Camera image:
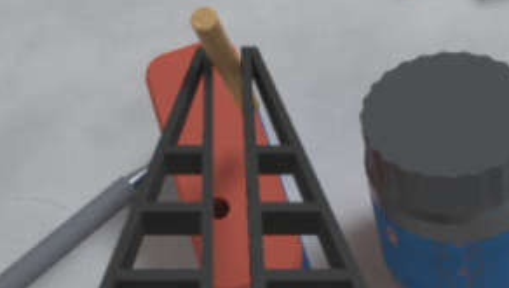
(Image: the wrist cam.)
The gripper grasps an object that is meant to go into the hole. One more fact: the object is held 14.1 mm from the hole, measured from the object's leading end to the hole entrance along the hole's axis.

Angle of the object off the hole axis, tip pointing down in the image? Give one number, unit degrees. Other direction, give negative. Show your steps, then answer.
Tip at (249,106)
30 mm back along its center line: (219,49)
If it were straight, that would be at (237,70)
The difference has a component of 22.9 px up in the image
At about 5.1 px/mm, that's 22.9 / 5.1 = 4.5 mm
Its back end leans asin(4.5 / 30) = 9° that way, so its tip points down in the image
Final answer: 9
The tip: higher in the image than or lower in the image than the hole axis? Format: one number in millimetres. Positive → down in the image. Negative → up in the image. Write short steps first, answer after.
Tip at (249,106), hole at (218,208)
Gap along the axis ≈ 14.1 mm
Pushed straight in, it lands at (253,119)
Its miss has a component of 87.9 px up in the image
Scale that way ≈ 4.21 px/mm
Offset = 87.9 / 4.21 = 20.9 mm
Final answer: -20.9
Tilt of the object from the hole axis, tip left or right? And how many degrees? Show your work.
Tip at (249,106)
30 mm back along its center line: (219,49)
If it were straight, that would be at (237,70)
The difference has a component of 18.6 px left
At about 5.28 px/mm, that's 18.6 / 5.28 = 3.5 mm
Its back end leans asin(3.5 / 30) = 7° that way, so its tip points right
Final answer: Right, 7 deg
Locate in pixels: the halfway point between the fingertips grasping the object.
(226,56)
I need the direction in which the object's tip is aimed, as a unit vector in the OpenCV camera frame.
[0.23, 0.42, 0.88]
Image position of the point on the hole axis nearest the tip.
(211,201)
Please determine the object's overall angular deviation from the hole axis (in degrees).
11 deg
